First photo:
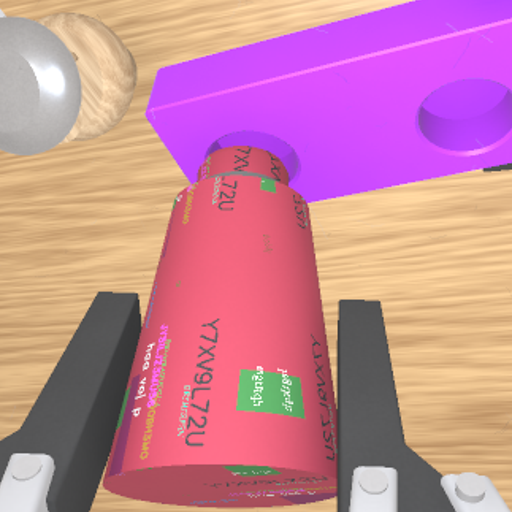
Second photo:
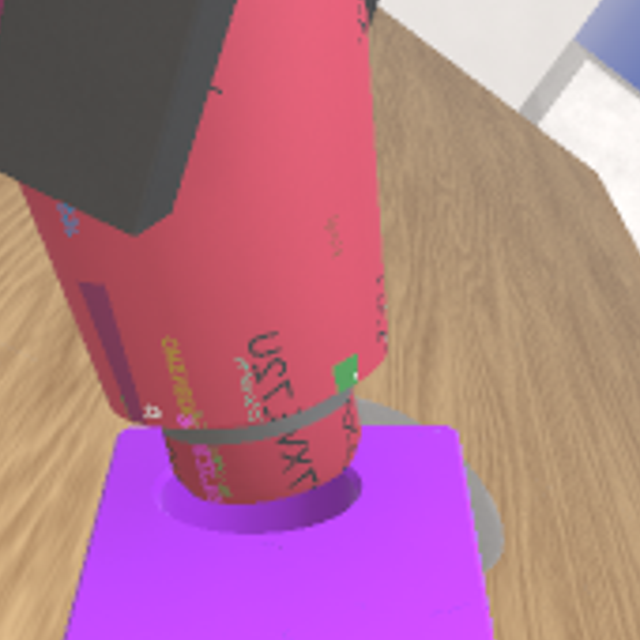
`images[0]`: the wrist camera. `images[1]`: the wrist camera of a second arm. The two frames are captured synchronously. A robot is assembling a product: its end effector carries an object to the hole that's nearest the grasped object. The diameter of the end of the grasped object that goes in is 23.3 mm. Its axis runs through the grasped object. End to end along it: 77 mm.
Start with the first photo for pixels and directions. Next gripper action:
Swing the object's tail end 4 degrees left and 10 degrees towards the camera, pivoting on its tip. Move the object 2.1 mm right and 0.7 mm away from the camera. Then slide it straight in.
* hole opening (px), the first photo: (252, 166)
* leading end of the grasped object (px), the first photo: (243, 169)
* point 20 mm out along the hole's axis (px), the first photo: (245, 225)
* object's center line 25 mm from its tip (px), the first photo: (239, 256)
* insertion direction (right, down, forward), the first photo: [0.04, -0.72, 0.69]
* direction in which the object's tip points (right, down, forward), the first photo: [0.00, -0.83, 0.55]
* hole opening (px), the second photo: (258, 486)
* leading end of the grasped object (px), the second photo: (271, 465)
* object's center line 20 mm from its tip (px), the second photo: (235, 312)
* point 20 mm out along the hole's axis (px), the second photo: (252, 331)
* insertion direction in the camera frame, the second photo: [-0.03, 0.89, 0.45]
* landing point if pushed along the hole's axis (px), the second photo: (271, 480)
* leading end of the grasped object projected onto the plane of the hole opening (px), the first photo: (244, 163)
